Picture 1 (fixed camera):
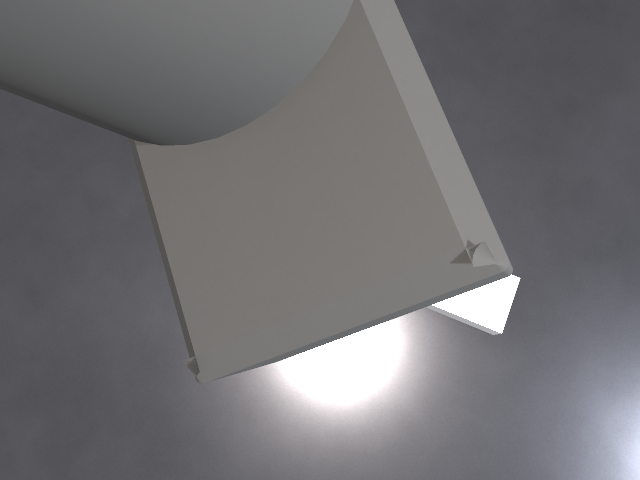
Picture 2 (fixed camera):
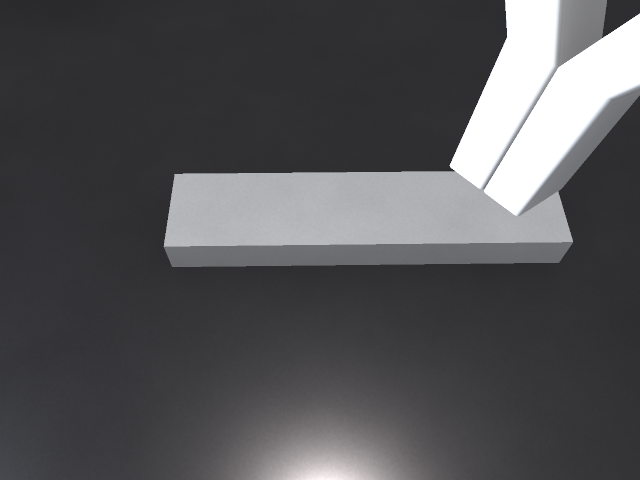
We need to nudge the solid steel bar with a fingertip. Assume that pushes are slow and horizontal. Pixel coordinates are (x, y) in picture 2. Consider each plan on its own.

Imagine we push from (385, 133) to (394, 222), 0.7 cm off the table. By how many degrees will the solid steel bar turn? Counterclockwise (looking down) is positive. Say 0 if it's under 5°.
-25

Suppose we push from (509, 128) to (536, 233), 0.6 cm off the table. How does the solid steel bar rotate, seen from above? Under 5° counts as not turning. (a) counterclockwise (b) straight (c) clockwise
c

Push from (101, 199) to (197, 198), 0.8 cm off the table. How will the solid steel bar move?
It slides along with almost no turn.

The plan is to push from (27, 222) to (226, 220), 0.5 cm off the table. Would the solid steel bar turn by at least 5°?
No.
